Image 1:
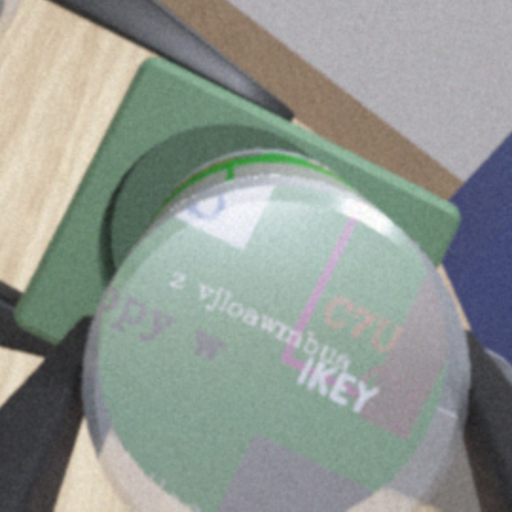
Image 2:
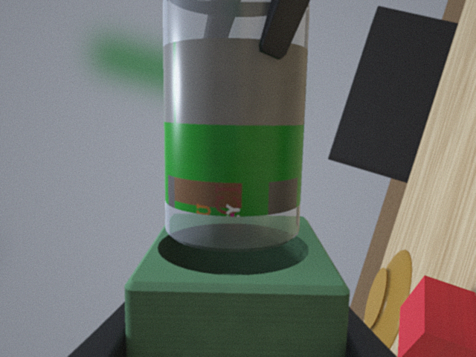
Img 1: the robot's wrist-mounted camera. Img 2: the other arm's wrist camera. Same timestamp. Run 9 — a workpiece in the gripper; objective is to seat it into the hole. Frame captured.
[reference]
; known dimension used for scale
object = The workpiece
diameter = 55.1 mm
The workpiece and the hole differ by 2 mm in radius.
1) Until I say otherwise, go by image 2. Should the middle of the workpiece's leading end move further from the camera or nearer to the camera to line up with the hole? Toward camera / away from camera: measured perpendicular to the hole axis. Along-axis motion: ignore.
Nearer

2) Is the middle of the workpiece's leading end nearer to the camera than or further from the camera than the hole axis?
Further

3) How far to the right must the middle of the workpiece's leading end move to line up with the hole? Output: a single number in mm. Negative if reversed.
0.5

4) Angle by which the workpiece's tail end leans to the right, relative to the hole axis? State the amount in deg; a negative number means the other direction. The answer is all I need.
0
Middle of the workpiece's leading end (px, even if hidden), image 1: [262, 268]
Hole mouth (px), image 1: [225, 251]
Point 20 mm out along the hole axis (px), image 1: [224, 266]
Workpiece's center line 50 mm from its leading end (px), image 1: [269, 318]
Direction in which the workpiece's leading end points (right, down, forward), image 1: [-0.05, 0.03, 1.00]
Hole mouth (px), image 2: [233, 244]
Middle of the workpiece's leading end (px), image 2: [232, 230]
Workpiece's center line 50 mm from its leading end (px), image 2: [234, 109]
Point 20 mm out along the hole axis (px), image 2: [234, 195]
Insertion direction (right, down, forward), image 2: [-0.02, 0.99, 0.17]
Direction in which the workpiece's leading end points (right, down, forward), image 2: [-0.02, 0.99, 0.17]
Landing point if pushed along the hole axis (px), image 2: [232, 237]
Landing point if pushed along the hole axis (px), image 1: [262, 266]

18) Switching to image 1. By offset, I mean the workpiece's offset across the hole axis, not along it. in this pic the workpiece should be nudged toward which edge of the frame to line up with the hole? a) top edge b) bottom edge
a

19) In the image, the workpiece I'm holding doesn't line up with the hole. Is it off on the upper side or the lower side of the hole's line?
lower
